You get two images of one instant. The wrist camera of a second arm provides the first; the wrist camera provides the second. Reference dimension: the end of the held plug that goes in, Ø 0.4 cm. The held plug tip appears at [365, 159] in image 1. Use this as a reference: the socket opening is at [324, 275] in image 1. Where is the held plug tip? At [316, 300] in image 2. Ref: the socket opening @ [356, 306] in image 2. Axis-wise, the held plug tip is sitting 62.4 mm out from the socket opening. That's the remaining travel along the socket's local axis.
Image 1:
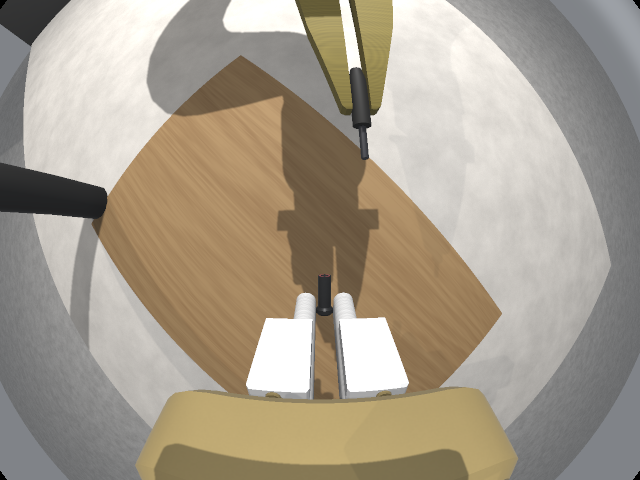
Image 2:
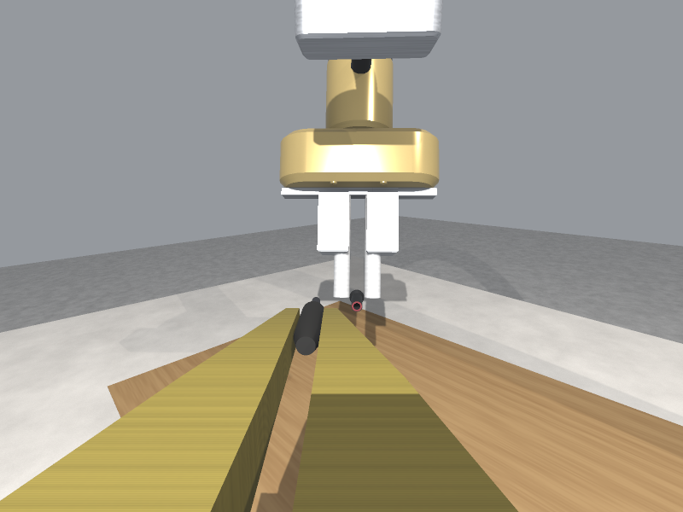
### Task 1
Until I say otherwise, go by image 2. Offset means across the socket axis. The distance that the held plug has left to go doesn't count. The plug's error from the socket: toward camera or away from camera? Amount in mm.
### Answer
Toward camera, 19.6 mm.
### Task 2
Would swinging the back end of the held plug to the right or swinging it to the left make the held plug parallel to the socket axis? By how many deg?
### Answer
left, 3°
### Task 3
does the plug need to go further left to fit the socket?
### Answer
no
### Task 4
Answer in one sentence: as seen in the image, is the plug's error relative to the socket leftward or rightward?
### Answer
Its error is leftward.
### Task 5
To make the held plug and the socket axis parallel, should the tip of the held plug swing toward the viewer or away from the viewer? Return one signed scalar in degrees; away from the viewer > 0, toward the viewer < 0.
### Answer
-2
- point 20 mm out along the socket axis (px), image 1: [324, 241]
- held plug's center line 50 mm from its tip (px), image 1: [356, 74]
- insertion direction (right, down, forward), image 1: [0.00, 1.00, 0.06]
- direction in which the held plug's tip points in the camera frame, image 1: [0.05, 0.99, 0.09]
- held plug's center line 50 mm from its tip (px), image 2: [306, 342]
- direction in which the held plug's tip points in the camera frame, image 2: [0.00, -0.15, 0.99]
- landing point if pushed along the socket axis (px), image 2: [327, 272]
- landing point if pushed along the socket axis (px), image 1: [364, 284]
